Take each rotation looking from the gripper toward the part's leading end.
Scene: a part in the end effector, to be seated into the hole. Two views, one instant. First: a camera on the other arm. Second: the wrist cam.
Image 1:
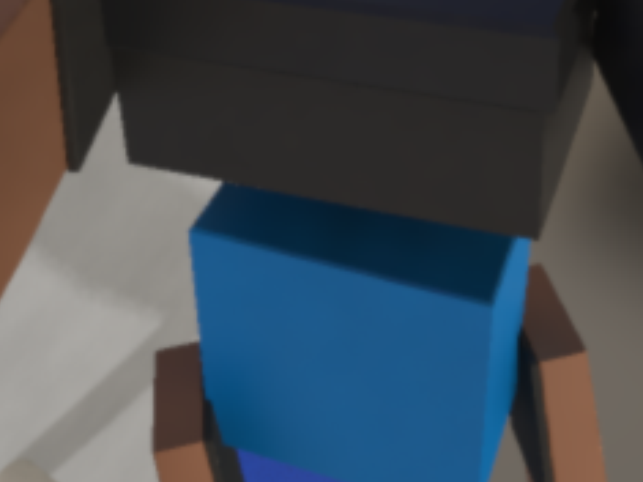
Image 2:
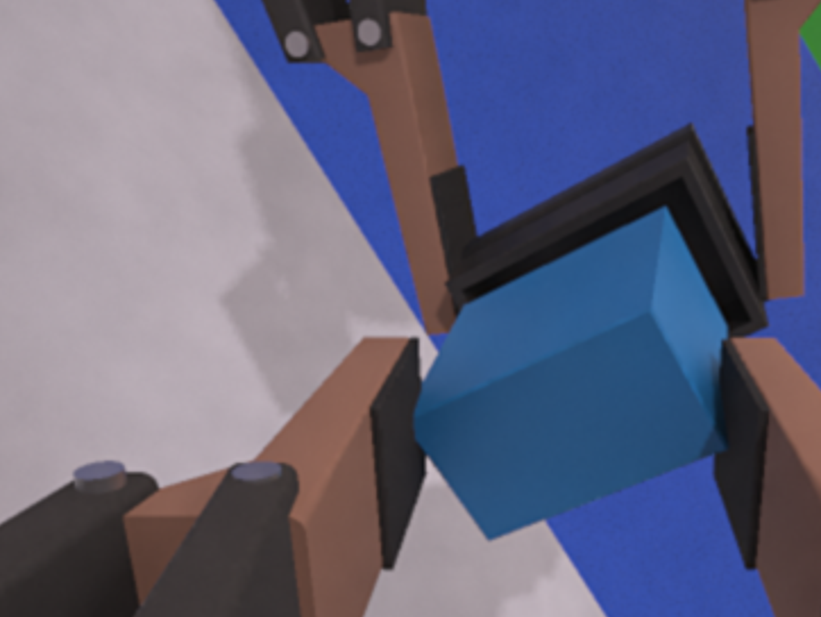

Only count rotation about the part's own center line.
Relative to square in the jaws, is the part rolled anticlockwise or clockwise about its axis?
anticlockwise

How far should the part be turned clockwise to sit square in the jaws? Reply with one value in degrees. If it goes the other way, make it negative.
29.6
